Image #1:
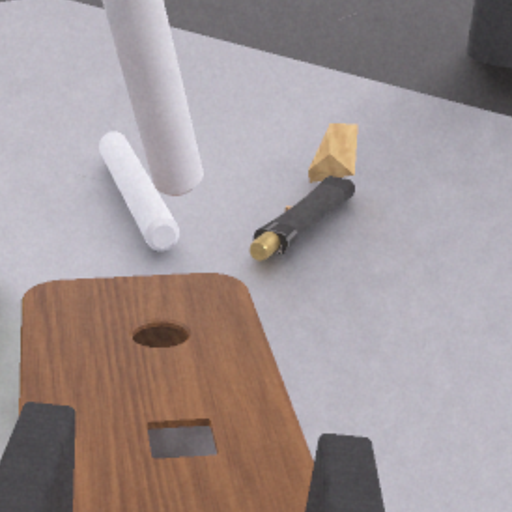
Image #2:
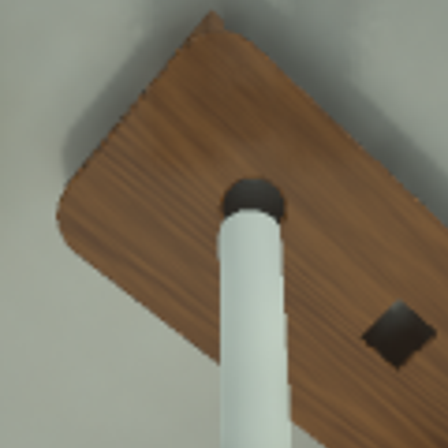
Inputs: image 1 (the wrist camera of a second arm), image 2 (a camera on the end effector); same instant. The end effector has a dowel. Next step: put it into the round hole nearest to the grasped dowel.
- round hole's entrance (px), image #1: [160, 332]
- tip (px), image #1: [180, 185]
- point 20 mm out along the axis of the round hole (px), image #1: [159, 245]
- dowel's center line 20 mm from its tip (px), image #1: [157, 95]
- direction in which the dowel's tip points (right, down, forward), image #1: [0.22, 0.61, 0.76]
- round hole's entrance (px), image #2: [253, 210]
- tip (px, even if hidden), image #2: [249, 228]
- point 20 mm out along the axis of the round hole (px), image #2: [257, 251]
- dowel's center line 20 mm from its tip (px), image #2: [252, 312]
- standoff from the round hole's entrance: 29.8 mm
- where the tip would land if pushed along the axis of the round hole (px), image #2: [245, 168]
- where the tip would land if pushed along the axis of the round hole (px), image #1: [179, 317]
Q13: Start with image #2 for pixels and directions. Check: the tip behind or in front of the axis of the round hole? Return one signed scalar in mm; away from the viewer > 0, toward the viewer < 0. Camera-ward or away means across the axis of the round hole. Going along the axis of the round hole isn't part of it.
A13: -8.4
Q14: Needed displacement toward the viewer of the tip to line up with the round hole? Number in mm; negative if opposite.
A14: -8.4
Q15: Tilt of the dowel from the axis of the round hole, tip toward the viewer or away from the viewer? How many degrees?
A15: 19° toward
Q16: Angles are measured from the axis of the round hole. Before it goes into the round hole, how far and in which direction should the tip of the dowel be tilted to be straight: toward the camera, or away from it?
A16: 19° away from the camera
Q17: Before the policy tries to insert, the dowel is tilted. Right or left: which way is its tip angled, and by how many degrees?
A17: Right, 2 degrees
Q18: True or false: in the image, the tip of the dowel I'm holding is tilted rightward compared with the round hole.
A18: True
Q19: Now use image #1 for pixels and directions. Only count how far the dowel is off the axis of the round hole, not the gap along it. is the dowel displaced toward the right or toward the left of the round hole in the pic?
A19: toward the right
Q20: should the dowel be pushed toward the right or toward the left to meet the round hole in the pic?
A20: toward the left
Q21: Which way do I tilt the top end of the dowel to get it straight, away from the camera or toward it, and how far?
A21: Away from the camera, 14 degrees
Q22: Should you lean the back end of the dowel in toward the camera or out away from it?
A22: away
